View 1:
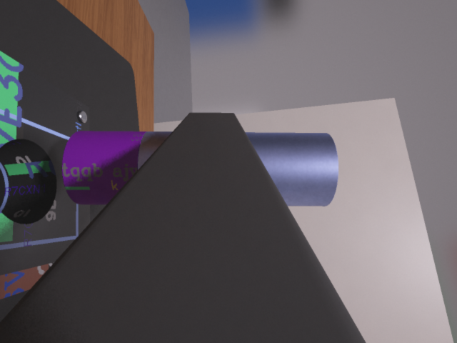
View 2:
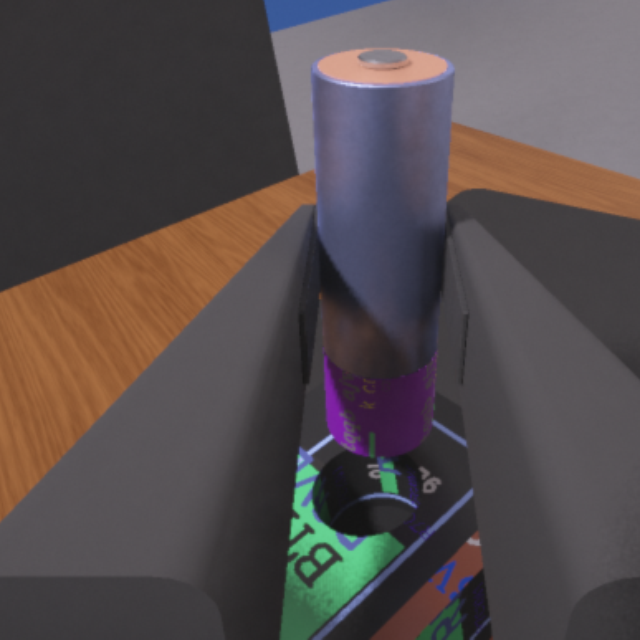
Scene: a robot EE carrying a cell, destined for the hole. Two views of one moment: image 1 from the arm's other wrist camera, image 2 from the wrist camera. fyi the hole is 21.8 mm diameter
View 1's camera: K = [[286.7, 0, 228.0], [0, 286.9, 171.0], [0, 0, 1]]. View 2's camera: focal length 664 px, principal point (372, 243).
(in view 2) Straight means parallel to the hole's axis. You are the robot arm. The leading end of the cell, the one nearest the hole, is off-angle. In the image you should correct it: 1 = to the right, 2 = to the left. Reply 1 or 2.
1
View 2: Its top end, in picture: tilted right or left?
right
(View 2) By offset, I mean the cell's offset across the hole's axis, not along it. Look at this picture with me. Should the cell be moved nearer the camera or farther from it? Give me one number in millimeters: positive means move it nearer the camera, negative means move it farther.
+8.3 mm
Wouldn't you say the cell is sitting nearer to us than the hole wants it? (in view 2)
No
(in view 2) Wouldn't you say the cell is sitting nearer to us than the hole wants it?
No
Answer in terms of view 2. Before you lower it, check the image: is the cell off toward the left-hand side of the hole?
No
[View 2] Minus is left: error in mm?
4.9 mm
